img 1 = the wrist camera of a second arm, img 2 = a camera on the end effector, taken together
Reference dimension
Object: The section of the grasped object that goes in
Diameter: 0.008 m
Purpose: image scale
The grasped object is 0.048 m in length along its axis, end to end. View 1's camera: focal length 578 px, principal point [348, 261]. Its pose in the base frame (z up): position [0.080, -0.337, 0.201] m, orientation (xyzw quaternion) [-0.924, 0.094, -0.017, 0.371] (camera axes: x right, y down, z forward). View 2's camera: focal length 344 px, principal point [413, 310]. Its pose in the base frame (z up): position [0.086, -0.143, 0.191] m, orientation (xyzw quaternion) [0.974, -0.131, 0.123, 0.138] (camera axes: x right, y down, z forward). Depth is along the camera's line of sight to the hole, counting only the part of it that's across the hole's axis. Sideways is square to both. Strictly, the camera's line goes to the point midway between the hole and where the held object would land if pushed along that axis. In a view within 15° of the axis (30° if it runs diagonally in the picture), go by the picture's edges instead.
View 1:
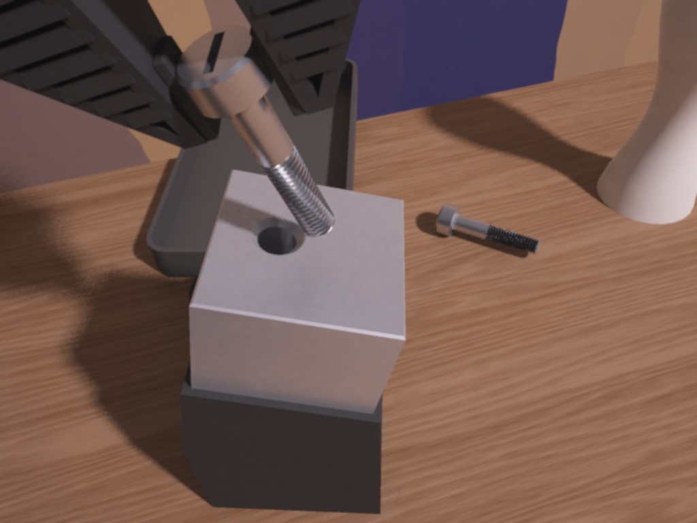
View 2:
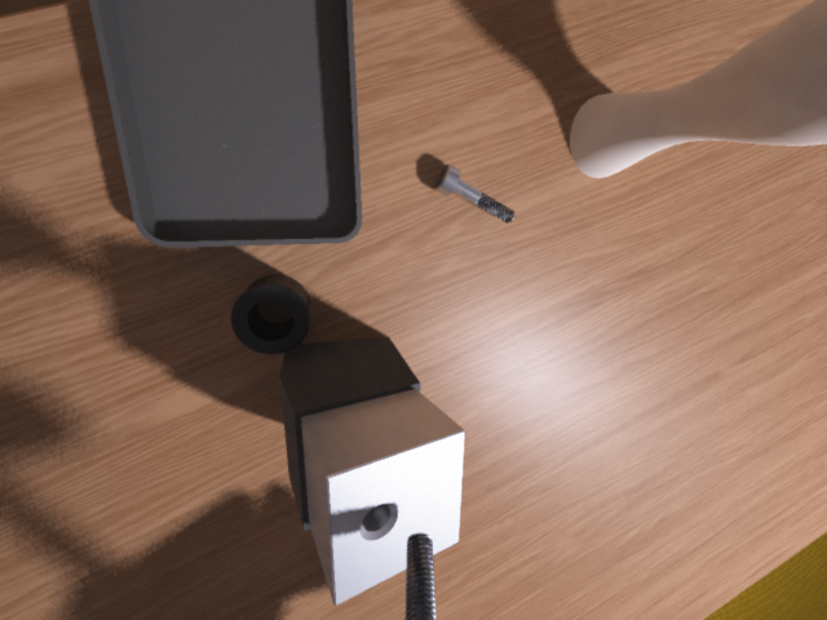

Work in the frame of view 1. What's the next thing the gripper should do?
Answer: Swing the grasped object's tail end 28 degrees to the right and 11 degrees away from the viewer, pivoting on its tip. Shift the grasped object 9 mm to the left and 3 mm away from the viewer. Then slide it straight in.
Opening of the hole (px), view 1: [277, 235]
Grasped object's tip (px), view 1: [319, 224]
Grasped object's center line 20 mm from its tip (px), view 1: [283, 166]
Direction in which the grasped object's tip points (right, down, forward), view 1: [0.32, 0.53, 0.78]
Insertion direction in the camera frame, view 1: [-0.18, 0.67, 0.72]
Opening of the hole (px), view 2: [379, 521]
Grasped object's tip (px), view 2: [419, 540]
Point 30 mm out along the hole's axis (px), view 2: [430, 616]
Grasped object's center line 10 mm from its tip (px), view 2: [420, 576]
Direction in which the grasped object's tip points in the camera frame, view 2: [0.00, -0.40, 0.92]
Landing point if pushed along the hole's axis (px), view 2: [405, 518]
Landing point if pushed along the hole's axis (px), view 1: [314, 251]
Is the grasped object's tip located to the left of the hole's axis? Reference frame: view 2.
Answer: No
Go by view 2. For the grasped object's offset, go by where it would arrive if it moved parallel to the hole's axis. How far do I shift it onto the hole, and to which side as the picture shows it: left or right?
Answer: 7 mm to the left
